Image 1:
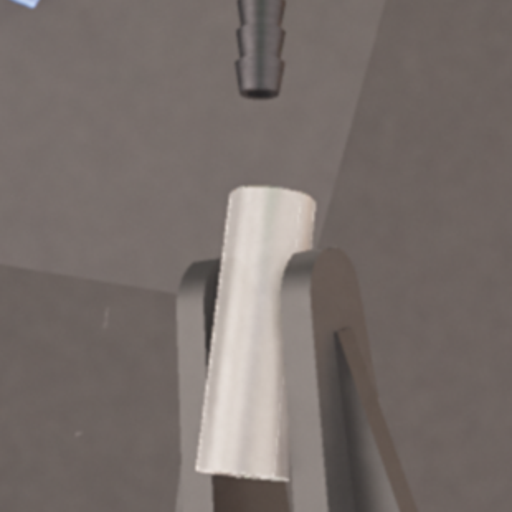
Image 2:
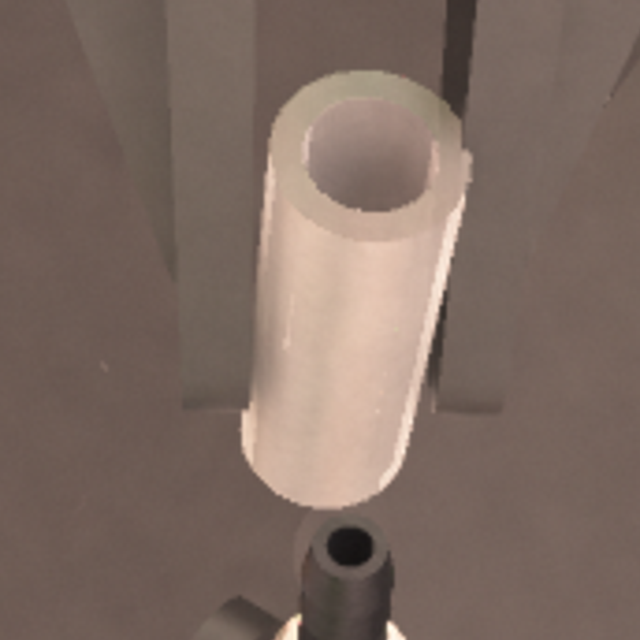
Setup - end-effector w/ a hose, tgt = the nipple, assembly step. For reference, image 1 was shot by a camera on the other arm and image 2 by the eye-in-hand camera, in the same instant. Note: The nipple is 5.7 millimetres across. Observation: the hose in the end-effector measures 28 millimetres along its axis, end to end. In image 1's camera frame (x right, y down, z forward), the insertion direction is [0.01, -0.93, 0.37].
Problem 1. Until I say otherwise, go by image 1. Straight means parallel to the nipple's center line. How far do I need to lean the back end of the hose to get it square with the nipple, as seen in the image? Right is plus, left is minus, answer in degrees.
5°
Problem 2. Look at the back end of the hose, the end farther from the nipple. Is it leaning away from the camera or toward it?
Toward it
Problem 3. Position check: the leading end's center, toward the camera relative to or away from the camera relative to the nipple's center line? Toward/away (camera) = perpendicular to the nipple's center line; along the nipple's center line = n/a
Toward
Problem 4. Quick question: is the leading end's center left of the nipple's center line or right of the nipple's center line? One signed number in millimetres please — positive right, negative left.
1.7
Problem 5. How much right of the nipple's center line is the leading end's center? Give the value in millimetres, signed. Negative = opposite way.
1.7
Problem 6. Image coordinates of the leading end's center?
[272, 197]
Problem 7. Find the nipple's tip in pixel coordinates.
[259, 94]
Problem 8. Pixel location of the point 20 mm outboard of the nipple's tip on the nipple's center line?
[255, 275]
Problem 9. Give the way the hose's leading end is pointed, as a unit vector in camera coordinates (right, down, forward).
[0.09, -0.90, 0.42]
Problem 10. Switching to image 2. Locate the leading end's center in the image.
[323, 435]
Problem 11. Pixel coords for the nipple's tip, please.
[350, 546]
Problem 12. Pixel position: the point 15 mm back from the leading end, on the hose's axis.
[347, 297]
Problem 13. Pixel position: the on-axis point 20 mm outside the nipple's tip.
[366, 354]
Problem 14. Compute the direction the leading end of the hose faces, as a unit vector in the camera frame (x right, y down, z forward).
[-0.12, 0.42, 0.90]
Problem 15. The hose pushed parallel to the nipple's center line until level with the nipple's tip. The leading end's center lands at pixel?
[317, 543]
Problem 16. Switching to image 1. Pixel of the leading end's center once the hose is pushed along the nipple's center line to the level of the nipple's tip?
[274, 91]
